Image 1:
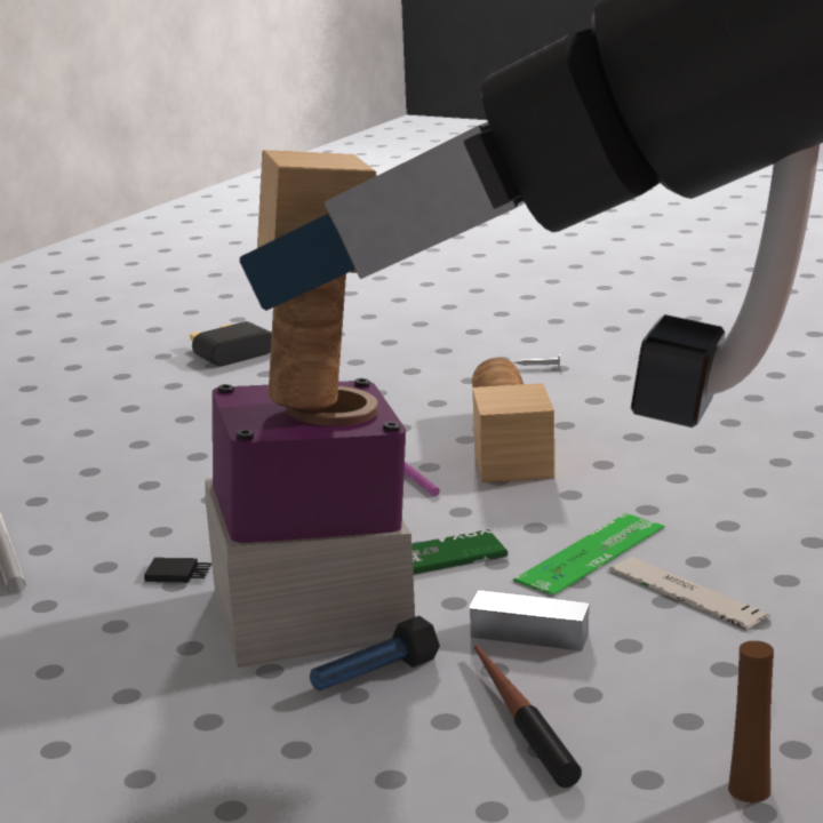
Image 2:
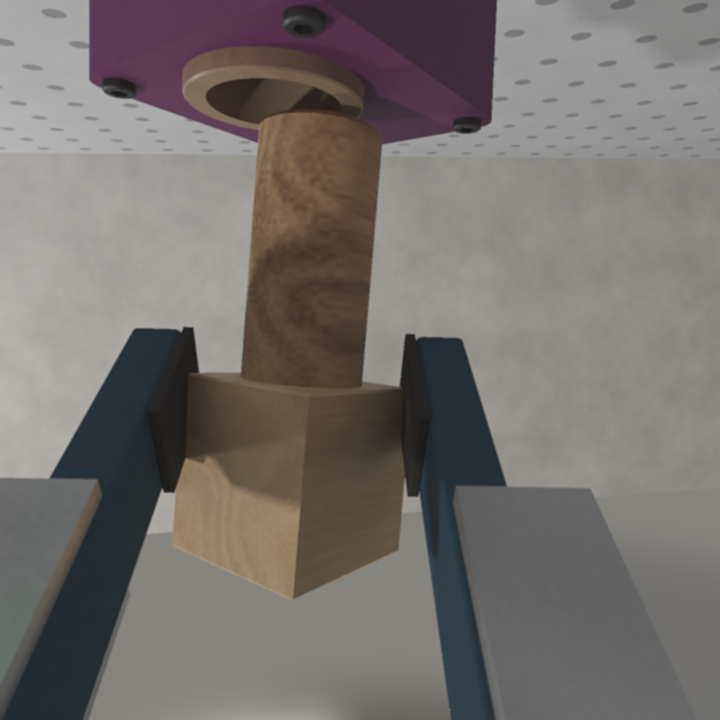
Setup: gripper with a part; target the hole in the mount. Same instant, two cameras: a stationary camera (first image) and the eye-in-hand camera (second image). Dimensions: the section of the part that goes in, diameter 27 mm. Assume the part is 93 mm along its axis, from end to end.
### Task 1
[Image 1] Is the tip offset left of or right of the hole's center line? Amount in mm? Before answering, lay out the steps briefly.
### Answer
Tip at (302, 399), hole at (332, 400)
Gap along the axis ≈ 2.0 mm
Pushed straight in, it lands at (302, 404)
Its miss has a component of 29.7 px left
Scale that way ≈ 2.56 px/mm
Offset = 29.7 / 2.56 = 11.6 mm
Answer: Left, 11.6 mm

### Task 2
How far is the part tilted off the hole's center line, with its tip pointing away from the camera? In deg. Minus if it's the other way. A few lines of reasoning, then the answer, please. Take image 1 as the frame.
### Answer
If it were straight, the part would be seen about 70° from end-on
It's seen about 72° from end-on
Its back end leans 72 - 70 = 2° away from the camera, so its tip points toward the camera
Answer: -2

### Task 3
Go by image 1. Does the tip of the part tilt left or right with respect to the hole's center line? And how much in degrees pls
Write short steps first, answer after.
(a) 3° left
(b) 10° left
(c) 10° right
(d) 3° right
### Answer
Tip at (302, 399)
50 mm back along its center line: (310, 274)
If it were straight, that would be at (304, 275)
The difference has a component of 5.8 px right
At about 2.65 px/mm, that's 5.8 / 2.65 = 2.2 mm
Its back end leans asin(2.2 / 50) = 3° that way, so its tip points left
Answer: a

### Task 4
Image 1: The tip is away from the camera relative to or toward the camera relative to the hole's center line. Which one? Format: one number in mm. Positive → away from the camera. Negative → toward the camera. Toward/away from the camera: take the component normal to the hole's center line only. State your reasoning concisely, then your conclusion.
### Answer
Image 1: tip at (302, 399), hole at (332, 400)
Image 2: tip at (321, 130), hole at (274, 105)
Let g be the gap along the axis, d the offset away from image 1's camera, and s the offset to the right in image 1
s ≈ -11.6 mm
In image 1 it looks 0.3 mm out along the axis: 0.94 g + 0.35 d = 0.3
In image 2 it looks 10.3 mm across the axis (right is positive): -0.84 d - 0.55 s = 10.3
Solving: g = 2.1 mm, d = -4.7 mm
Answer: -4.7
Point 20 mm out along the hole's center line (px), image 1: (333, 352)
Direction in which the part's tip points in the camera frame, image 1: [-0.08, 0.95, 0.31]
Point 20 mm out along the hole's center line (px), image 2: (272, 204)
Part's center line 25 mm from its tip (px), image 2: (312, 245)
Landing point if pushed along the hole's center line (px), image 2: (322, 120)
